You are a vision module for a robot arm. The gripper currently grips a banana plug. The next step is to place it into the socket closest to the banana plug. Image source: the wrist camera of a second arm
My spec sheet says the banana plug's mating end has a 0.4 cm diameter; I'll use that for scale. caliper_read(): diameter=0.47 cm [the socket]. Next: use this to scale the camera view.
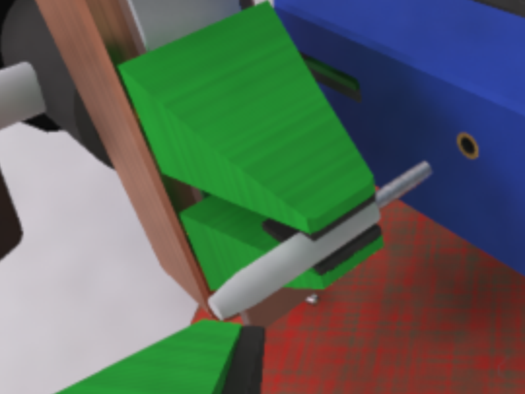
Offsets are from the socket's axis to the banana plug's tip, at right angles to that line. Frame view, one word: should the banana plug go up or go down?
down
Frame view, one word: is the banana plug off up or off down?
up
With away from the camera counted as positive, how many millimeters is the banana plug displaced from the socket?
-1.7 mm
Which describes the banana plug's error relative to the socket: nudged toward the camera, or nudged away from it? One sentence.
It's nudged toward the camera.
